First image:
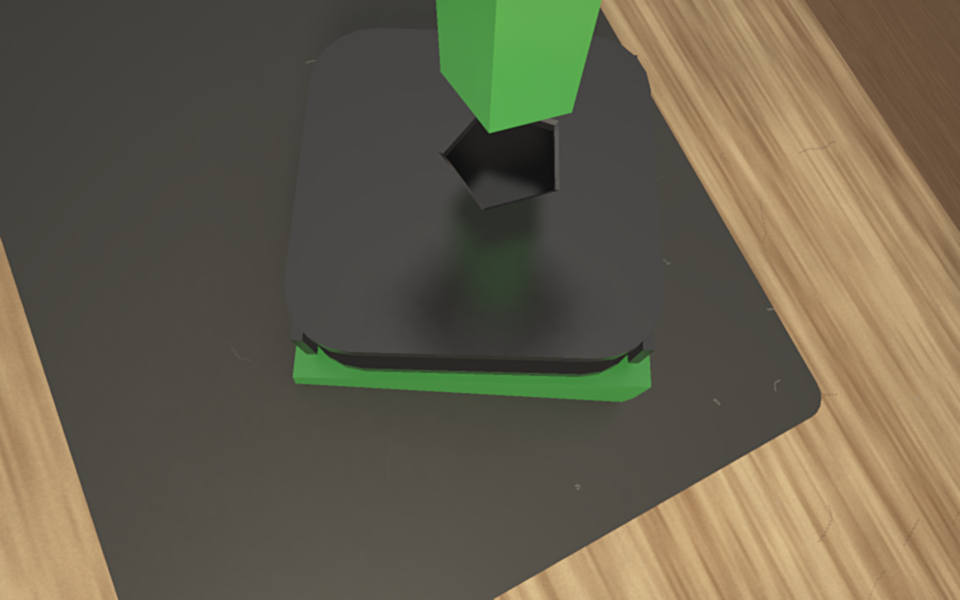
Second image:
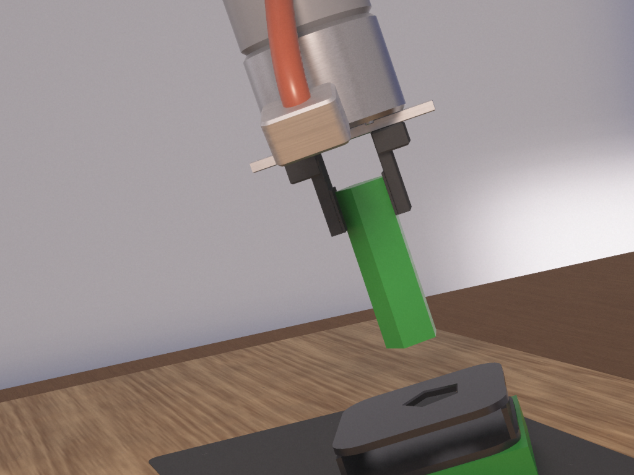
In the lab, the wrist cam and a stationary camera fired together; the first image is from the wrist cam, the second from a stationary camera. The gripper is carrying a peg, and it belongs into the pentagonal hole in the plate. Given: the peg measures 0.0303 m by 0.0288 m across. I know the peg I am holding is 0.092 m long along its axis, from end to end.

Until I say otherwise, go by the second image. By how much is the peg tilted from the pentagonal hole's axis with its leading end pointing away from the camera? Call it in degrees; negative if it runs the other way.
0

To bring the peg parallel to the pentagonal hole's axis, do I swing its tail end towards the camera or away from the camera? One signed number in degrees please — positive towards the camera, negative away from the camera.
0

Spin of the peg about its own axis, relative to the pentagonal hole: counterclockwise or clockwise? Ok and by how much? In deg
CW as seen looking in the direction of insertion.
0°

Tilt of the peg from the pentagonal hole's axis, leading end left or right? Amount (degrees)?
0°

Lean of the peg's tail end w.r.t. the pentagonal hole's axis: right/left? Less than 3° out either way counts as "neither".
neither
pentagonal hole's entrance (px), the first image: (505, 153)
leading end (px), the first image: (512, 74)
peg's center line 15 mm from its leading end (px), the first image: (517, 25)
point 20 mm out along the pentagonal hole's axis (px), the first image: (509, 109)
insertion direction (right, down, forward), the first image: [-0.01, 0.30, 0.95]
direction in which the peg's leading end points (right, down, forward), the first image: [-0.02, 0.30, 0.95]
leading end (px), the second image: (413, 340)
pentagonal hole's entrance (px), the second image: (432, 395)
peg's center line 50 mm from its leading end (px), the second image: (385, 255)
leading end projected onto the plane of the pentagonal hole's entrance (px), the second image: (432, 395)
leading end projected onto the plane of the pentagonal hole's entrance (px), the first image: (505, 152)
